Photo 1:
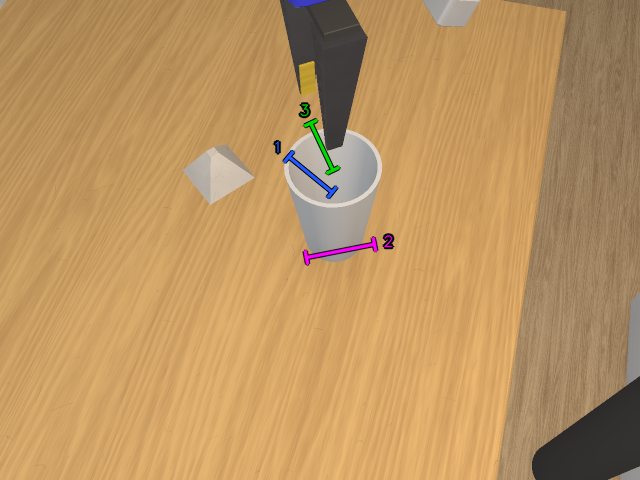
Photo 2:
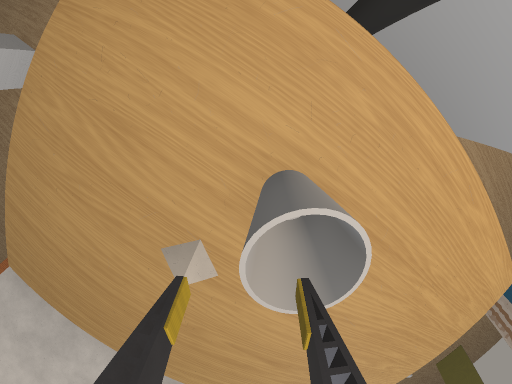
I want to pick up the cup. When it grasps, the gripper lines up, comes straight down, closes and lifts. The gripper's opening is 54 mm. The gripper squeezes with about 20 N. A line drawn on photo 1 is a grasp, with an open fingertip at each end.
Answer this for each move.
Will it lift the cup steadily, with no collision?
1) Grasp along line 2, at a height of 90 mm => No.
